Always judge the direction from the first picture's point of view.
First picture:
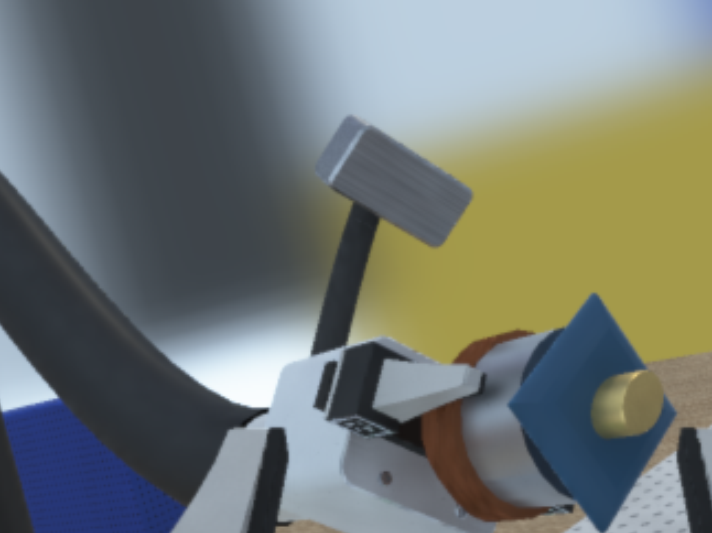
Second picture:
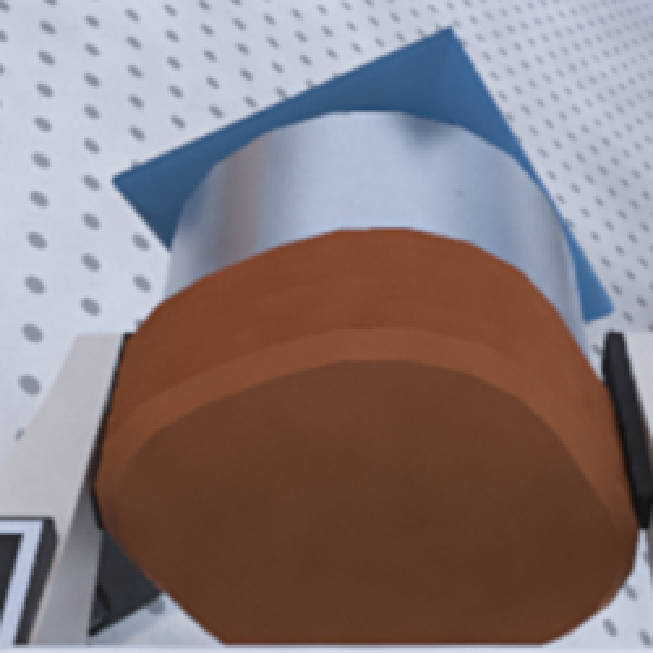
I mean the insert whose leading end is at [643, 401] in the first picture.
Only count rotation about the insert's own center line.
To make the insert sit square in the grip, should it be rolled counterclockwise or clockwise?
Counterclockwise
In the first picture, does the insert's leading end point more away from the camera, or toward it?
Toward
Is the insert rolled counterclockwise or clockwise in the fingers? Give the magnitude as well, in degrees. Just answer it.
Clockwise, 28°
